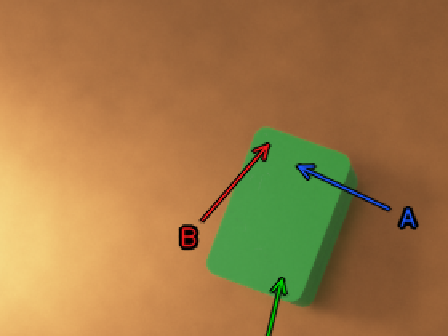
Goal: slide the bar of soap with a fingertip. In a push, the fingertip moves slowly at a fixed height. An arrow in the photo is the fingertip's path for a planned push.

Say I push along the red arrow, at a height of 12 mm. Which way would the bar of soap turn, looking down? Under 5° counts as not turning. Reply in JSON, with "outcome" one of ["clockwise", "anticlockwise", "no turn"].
{"outcome": "clockwise"}
